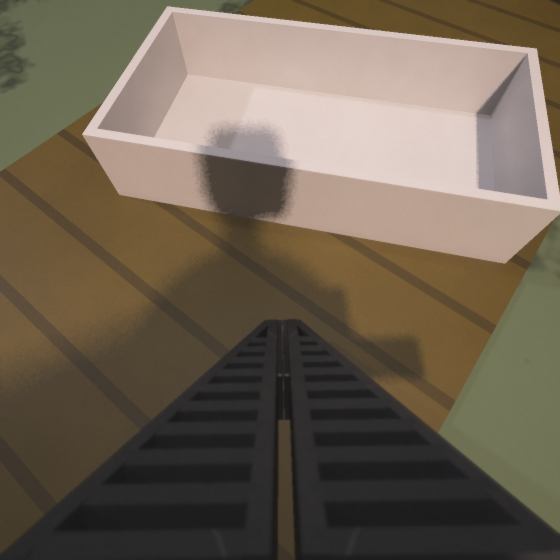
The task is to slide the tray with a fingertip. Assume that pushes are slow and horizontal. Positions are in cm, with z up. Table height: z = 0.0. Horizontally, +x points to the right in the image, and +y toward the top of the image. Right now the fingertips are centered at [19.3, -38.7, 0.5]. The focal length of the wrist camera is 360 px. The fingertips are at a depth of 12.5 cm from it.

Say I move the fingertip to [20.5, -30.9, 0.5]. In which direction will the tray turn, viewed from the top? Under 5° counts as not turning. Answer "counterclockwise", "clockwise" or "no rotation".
no rotation

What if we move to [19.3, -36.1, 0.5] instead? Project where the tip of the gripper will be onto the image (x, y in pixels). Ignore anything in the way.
[282, 271]

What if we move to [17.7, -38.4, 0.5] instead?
[238, 330]
